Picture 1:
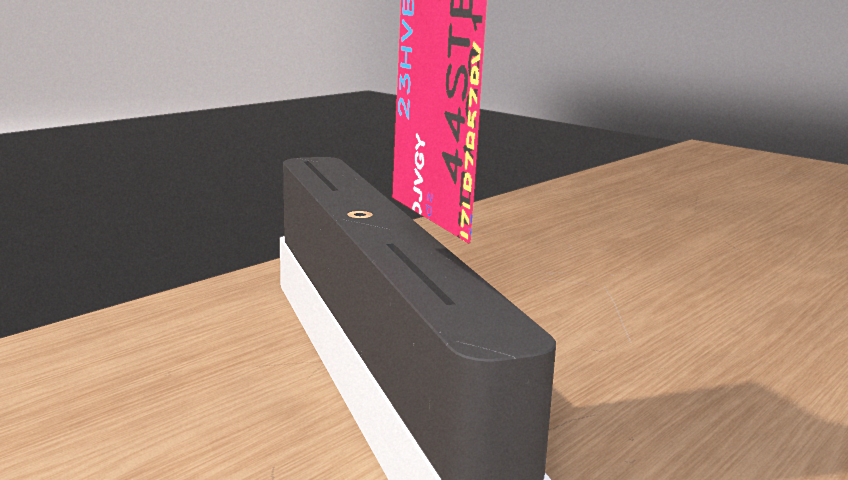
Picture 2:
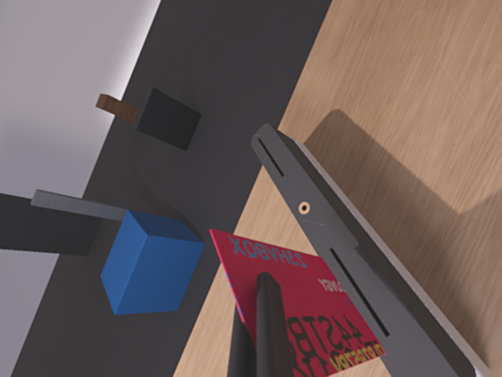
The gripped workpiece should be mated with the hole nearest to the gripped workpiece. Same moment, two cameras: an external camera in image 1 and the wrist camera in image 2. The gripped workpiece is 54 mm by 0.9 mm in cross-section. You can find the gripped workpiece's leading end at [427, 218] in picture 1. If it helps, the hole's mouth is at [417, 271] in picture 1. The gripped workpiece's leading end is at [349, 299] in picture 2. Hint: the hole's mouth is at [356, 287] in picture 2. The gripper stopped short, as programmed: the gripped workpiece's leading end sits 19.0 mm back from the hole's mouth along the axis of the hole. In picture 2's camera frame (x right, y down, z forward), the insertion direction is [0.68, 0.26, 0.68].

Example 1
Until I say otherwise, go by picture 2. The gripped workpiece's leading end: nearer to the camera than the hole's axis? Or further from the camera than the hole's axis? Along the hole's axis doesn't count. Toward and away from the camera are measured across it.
Nearer

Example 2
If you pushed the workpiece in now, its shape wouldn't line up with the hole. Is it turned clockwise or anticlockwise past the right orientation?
It's turned anticlockwise past it.

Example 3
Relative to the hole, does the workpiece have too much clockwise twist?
No.

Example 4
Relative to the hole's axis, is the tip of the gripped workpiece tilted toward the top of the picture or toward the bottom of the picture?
Down

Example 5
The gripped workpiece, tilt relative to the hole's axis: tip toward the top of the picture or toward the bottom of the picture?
Down

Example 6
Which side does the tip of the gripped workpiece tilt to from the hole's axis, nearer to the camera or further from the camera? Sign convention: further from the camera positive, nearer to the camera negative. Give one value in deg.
1

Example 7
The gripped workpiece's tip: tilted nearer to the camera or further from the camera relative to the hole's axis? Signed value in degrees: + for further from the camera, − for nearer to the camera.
1
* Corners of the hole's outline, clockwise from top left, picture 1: [385, 244], [393, 243], [455, 304], [447, 305]
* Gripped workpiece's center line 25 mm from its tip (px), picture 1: [432, 133]
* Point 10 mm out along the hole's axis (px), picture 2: [349, 287]
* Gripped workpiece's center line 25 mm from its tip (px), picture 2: [327, 298]
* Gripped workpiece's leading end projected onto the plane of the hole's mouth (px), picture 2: [363, 298]
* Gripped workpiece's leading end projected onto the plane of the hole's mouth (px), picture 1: [425, 279]

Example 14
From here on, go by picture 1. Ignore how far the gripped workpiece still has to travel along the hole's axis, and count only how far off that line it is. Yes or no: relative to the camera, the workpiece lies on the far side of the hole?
No

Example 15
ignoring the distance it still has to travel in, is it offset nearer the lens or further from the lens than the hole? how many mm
nearer the lens, 7 mm

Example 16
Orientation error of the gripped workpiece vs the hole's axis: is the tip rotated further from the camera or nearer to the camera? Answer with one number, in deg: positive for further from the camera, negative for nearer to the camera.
-2

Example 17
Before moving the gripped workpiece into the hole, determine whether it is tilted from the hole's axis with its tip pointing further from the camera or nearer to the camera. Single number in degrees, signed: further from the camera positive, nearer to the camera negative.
-2
